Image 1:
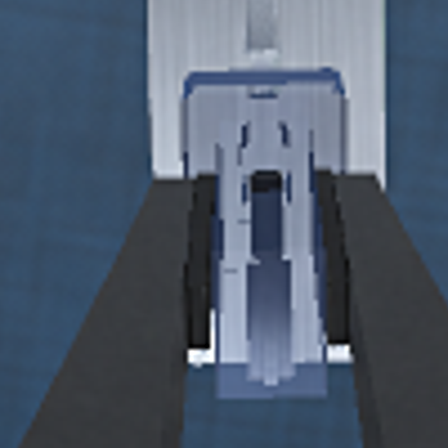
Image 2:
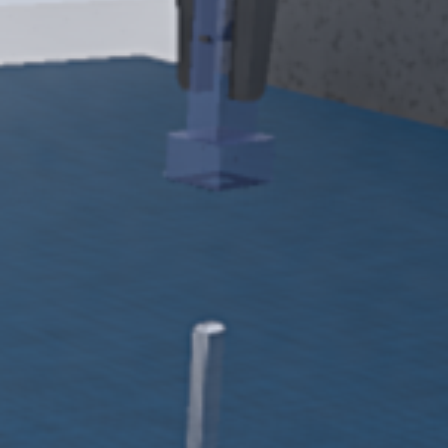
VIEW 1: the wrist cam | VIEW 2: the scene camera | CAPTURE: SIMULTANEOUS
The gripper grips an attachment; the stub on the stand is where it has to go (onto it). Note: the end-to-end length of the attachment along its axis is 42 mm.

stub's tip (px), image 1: (262, 76)
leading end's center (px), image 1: (264, 152)
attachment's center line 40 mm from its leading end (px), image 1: (269, 315)
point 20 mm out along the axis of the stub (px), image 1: (264, 126)
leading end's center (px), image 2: (218, 180)
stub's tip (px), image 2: (209, 324)
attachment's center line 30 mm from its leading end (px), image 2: (228, 27)
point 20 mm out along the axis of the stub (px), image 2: (215, 225)
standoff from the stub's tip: 29 mm
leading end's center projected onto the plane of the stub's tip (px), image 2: (209, 324)
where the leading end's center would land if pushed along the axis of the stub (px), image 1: (262, 76)
